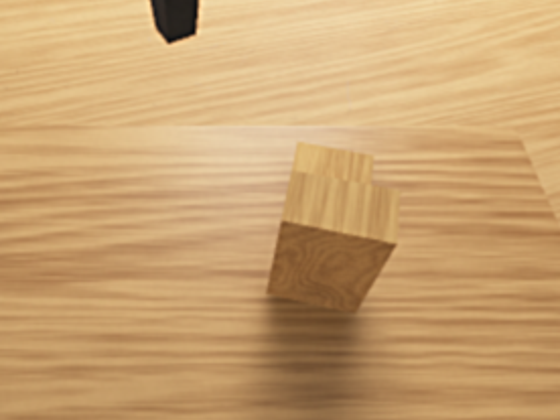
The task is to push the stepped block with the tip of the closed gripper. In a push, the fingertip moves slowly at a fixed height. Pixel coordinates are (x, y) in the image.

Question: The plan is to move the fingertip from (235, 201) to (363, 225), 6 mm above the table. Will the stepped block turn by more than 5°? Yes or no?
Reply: Yes
